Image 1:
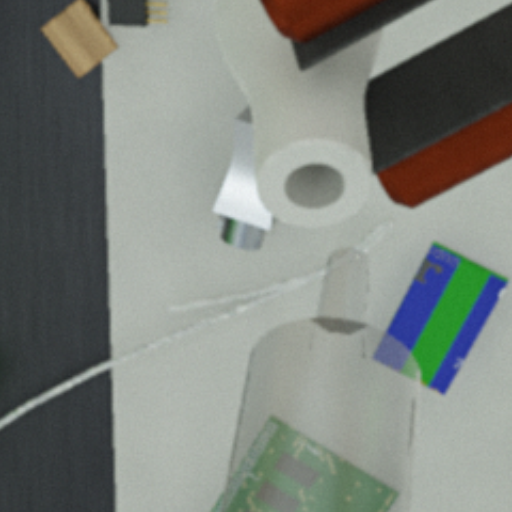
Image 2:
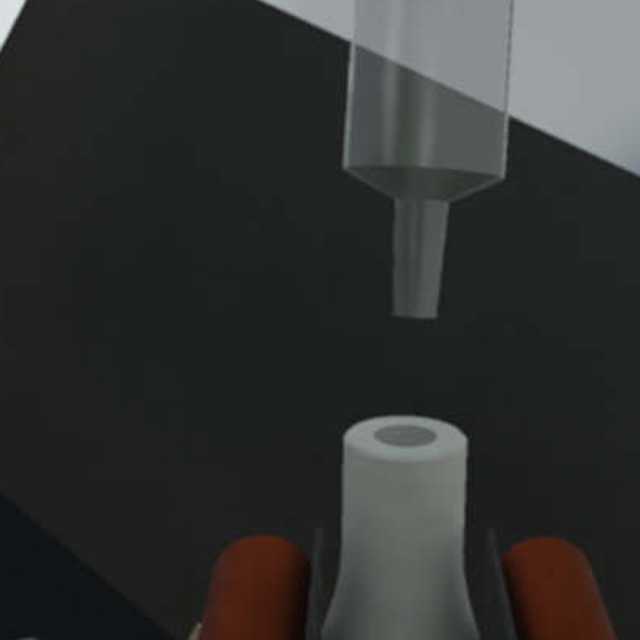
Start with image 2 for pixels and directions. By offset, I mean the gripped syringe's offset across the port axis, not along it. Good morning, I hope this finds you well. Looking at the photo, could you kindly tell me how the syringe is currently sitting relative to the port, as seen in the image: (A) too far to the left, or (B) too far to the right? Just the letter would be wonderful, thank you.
B
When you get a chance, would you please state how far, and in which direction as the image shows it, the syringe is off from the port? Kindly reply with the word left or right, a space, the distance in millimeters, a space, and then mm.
right 0.7 mm
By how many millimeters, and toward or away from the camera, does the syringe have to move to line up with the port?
3.6 mm away from the camera.
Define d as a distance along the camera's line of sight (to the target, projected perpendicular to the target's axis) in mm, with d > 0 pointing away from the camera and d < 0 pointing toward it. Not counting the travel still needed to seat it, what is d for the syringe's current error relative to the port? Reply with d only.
-3.6
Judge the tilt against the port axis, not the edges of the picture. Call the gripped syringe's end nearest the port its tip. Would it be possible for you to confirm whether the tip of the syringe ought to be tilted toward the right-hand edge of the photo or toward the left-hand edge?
It ought to be tilted toward the right-hand edge.
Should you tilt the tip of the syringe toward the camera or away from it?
away
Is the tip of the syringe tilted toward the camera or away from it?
toward
